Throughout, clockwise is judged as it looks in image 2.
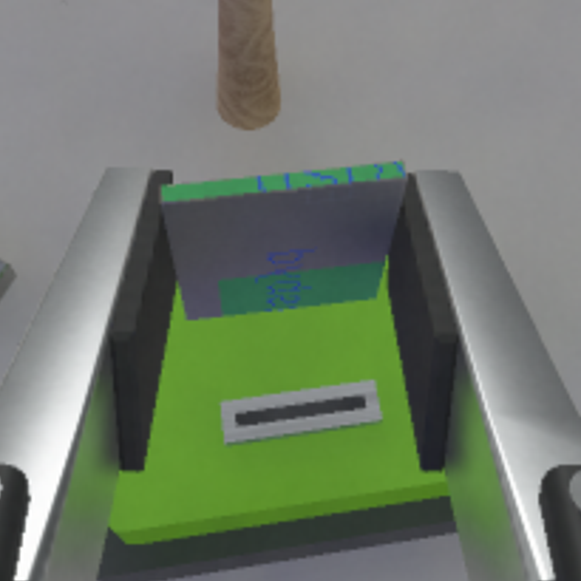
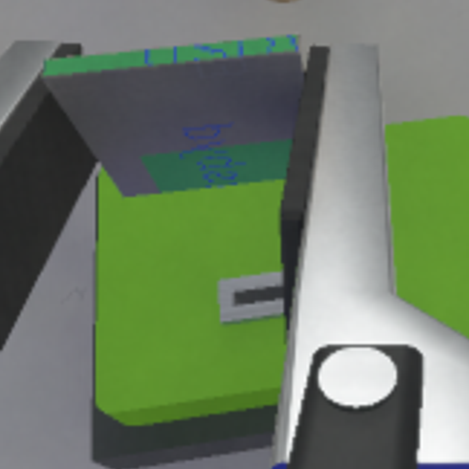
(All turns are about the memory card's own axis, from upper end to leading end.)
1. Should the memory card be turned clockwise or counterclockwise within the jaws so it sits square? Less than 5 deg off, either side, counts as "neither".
Clockwise
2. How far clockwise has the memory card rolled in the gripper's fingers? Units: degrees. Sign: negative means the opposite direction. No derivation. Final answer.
-7
